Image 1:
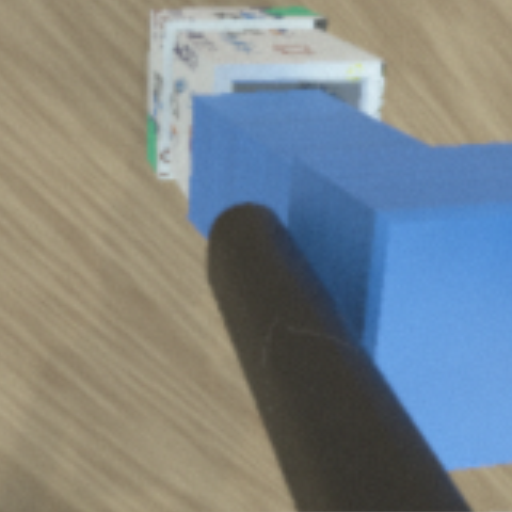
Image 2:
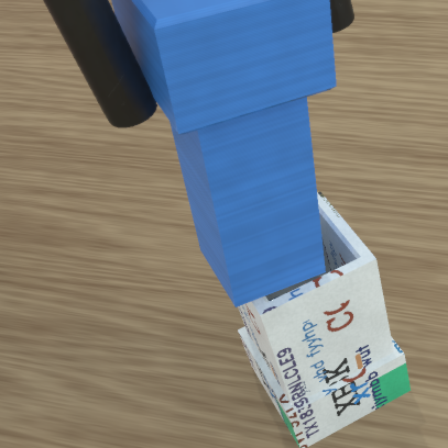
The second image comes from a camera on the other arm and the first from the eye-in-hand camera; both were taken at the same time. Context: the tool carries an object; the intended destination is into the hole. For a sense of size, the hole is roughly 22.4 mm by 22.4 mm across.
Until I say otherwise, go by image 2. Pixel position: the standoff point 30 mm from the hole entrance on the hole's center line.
(263, 148)
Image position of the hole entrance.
(292, 249)
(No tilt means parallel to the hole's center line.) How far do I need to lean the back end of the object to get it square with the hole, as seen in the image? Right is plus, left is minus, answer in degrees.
-6°
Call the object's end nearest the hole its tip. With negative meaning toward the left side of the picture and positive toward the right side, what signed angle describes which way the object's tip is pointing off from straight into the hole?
-6°
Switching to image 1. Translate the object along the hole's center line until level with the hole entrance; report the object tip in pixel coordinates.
(249, 152)
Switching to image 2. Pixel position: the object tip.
(262, 261)
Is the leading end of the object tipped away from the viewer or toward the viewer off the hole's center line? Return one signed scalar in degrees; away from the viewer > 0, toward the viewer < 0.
-1
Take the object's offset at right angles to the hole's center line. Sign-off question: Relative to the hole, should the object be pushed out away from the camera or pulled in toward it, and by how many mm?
Out away from the camera, 2.4 mm
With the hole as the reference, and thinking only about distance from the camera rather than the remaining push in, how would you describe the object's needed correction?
Further from the camera
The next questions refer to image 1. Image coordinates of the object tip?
(251, 154)
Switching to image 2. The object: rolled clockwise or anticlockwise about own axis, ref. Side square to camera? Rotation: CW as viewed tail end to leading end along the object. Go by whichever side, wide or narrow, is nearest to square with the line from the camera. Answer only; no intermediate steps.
Anticlockwise
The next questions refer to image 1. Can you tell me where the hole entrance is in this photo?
(294, 147)
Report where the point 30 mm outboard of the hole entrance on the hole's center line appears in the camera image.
(359, 205)
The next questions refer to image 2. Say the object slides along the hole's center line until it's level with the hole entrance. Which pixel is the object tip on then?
(263, 265)
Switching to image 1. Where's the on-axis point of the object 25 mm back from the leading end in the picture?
(315, 202)
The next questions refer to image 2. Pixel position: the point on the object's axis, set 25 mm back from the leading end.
(246, 173)
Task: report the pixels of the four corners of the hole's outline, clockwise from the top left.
(230, 242), (314, 204), (356, 256), (268, 299)
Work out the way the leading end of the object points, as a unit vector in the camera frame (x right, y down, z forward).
[0.01, 0.73, 0.68]
